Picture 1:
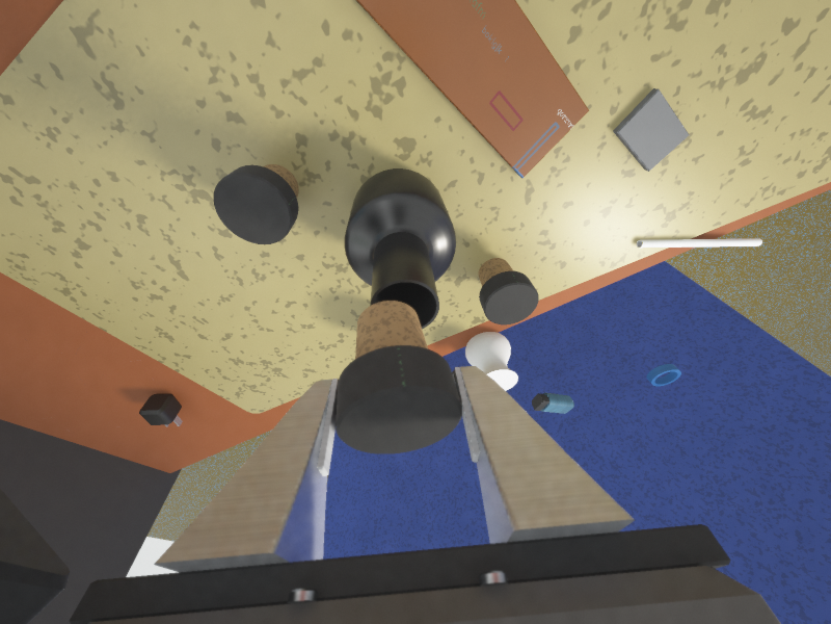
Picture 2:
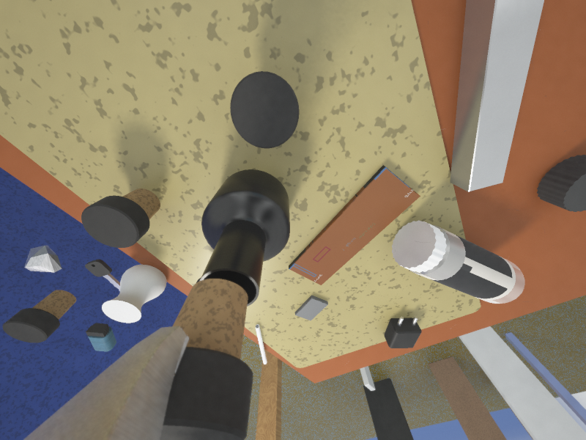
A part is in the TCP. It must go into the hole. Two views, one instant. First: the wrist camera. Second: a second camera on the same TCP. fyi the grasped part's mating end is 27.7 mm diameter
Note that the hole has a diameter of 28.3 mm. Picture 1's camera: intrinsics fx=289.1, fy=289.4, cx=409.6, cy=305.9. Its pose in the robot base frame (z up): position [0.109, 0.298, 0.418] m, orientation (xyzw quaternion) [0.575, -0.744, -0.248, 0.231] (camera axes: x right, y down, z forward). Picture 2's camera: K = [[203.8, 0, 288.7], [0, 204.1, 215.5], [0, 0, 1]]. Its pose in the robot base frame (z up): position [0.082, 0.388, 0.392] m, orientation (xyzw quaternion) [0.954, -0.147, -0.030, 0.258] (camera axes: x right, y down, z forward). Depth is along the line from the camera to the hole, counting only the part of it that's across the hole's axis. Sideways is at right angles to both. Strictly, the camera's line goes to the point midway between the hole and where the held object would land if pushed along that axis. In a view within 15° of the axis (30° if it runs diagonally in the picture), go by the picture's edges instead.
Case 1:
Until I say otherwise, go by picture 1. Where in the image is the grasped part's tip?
[388, 324]

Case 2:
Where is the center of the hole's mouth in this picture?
[404, 308]

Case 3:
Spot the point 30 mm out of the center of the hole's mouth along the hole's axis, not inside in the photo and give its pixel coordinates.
[408, 361]

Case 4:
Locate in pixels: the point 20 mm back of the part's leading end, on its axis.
[393, 361]

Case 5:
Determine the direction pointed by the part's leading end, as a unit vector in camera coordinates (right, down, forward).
[-0.15, -0.64, 0.75]

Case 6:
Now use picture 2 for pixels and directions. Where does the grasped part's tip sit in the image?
[219, 296]

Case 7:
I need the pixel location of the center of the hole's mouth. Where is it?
[229, 290]

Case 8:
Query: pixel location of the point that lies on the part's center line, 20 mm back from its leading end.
[205, 343]

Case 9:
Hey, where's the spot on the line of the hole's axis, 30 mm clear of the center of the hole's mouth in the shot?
[211, 352]

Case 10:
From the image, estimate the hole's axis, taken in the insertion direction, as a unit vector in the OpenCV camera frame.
[-0.02, -0.50, 0.86]

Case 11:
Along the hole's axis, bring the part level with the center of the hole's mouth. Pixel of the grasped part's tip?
[225, 280]

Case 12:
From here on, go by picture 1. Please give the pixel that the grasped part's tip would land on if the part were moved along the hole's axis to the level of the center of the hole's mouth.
[388, 309]

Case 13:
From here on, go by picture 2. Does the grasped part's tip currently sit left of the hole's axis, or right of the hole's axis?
left

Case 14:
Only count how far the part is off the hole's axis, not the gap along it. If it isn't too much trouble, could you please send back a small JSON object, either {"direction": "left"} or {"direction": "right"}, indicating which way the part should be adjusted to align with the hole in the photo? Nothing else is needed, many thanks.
{"direction": "right"}

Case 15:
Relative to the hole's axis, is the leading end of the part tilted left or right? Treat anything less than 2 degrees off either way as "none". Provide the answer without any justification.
none

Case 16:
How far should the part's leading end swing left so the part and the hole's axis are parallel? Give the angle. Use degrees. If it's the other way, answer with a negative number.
-1

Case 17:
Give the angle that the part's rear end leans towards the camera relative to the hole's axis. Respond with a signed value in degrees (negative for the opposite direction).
-5

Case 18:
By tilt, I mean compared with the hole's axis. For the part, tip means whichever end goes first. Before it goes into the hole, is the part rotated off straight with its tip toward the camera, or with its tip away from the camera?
It's rotated with its tip toward the camera.

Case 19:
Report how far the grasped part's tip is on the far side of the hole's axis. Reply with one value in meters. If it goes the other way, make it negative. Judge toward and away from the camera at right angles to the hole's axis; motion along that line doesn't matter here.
-0.007

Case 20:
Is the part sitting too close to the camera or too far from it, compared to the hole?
Too close

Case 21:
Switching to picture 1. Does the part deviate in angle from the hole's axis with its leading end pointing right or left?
left

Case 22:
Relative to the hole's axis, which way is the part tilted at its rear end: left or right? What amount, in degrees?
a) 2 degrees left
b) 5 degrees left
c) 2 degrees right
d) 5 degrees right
d
